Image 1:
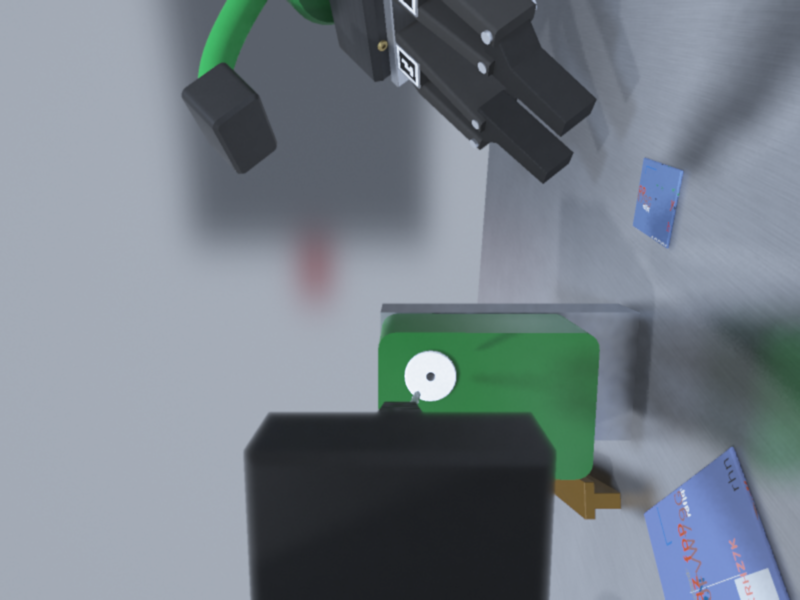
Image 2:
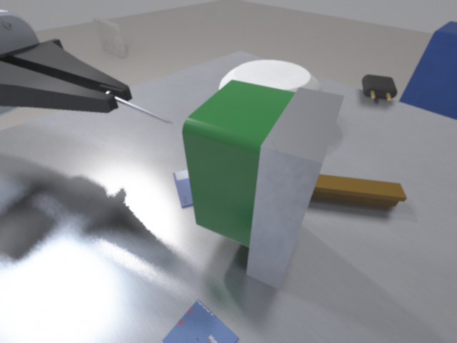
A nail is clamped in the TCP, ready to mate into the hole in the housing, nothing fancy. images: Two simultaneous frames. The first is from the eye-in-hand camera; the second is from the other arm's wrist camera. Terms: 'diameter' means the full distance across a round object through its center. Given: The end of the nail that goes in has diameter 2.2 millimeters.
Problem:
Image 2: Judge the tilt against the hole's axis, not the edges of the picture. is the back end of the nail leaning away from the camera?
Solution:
no
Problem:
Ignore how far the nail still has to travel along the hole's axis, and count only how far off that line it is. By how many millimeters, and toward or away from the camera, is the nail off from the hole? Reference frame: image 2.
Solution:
2.9 mm toward the camera.
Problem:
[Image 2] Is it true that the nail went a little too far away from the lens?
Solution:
No
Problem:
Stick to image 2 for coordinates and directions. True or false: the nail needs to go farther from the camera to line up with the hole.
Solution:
True
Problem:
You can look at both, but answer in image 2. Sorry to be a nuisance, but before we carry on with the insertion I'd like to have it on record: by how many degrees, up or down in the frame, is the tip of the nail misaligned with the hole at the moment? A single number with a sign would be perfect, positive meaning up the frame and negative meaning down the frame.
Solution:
-7°
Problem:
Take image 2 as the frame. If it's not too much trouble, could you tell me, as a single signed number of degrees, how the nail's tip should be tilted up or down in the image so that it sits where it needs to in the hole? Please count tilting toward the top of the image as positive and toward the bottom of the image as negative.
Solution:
+7°
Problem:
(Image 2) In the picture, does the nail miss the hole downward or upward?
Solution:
It misses upward in the picture.
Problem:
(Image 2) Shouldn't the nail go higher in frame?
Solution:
No
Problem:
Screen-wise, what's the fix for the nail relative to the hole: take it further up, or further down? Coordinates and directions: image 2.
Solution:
Take it further down on the screen.
